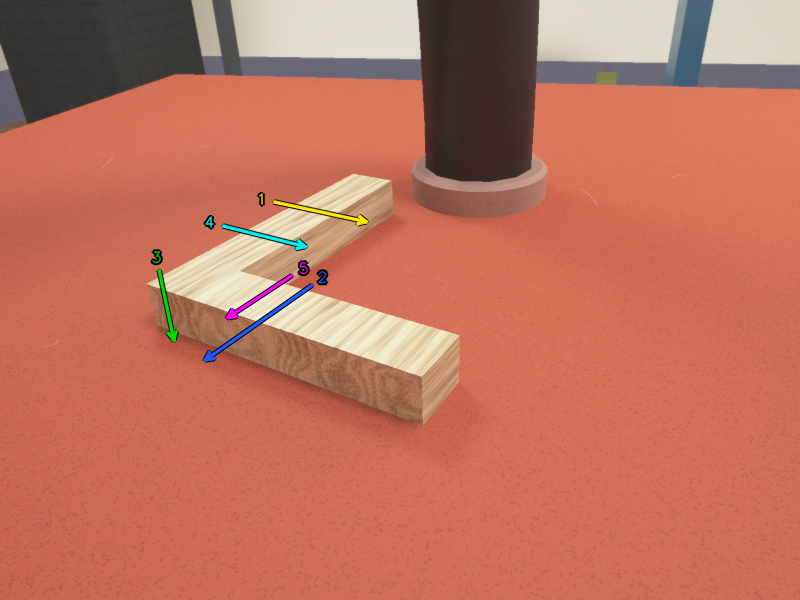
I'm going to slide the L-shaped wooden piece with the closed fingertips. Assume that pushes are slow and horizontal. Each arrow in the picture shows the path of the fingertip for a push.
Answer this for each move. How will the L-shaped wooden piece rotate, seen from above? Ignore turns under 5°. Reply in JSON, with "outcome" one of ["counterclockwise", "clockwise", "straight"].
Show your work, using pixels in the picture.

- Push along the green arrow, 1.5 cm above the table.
Center of mass: (301, 276)
Path: (159, 270) to (173, 340)
Looking along the push, its line passes 6.4 cm right of the center of mass.
Pushing on the right turns it counterclockwise.
Answer: {"outcome": "counterclockwise"}
